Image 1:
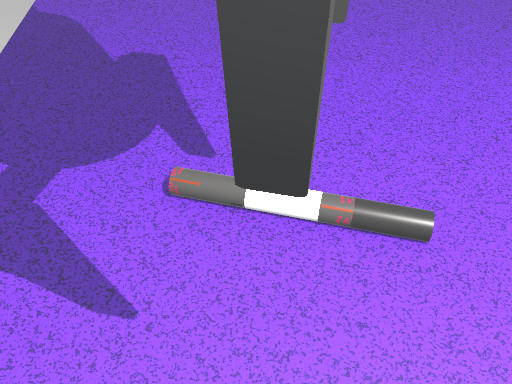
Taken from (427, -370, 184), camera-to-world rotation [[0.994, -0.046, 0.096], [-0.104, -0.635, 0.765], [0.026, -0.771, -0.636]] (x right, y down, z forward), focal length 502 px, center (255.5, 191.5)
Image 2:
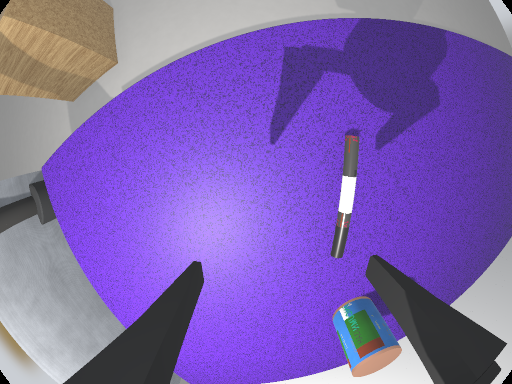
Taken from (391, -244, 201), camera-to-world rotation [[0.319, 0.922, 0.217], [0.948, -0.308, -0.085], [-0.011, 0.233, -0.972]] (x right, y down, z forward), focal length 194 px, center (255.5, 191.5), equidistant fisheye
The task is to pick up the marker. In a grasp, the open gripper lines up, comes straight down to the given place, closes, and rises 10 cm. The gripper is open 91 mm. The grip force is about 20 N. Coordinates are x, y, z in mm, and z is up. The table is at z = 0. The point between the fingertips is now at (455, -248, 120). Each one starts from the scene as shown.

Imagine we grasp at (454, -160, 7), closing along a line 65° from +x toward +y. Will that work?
Yes.

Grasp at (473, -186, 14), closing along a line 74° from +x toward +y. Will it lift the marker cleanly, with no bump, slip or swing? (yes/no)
no

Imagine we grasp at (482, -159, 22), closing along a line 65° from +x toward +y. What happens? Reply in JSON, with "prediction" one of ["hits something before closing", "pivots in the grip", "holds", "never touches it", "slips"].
{"prediction": "never touches it"}

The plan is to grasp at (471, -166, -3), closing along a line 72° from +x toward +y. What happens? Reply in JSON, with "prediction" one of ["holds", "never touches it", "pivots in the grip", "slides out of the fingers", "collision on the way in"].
{"prediction": "collision on the way in"}

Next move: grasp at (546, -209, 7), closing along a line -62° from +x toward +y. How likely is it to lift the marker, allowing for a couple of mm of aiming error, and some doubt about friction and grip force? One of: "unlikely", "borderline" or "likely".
unlikely
